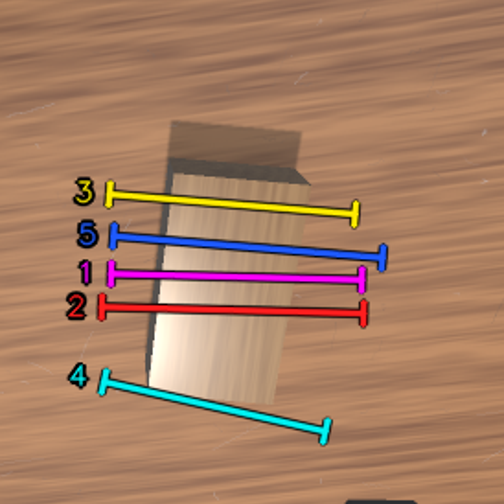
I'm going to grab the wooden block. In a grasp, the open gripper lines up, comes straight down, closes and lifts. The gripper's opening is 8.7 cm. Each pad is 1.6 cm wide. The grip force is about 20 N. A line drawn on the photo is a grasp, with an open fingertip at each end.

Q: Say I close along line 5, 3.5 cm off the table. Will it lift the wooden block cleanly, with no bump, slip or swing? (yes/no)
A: no
